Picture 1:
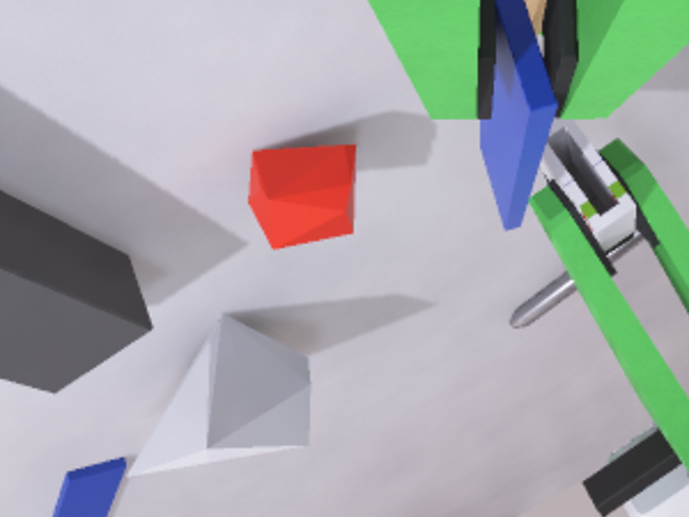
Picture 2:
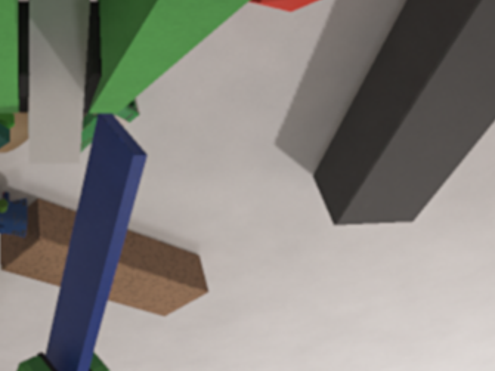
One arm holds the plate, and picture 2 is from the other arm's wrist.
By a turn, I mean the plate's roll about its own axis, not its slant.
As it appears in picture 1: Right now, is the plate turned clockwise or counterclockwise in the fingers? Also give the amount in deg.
16° counterclockwise
